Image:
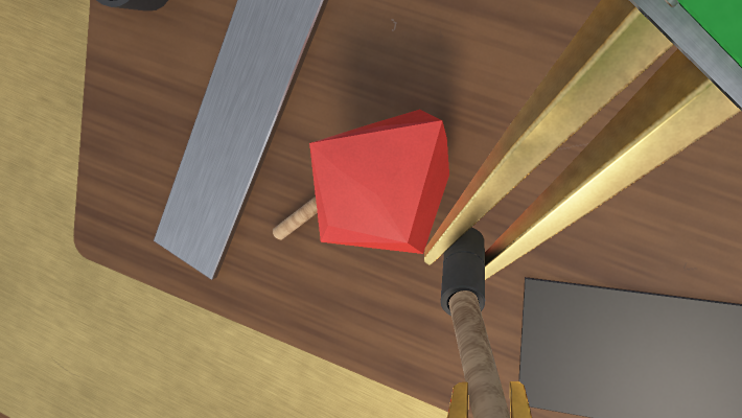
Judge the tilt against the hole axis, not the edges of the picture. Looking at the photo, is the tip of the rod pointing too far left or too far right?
It's pointing too far left.

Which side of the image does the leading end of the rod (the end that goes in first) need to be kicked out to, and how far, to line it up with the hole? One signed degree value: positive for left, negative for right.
-10°

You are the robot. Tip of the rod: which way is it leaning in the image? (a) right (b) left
b

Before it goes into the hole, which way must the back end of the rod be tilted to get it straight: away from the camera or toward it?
The back end must be tilted 5° away from the camera.

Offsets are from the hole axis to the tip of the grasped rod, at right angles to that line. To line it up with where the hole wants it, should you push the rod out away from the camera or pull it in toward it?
Push out

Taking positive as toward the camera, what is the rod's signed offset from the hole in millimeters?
+1.5 mm
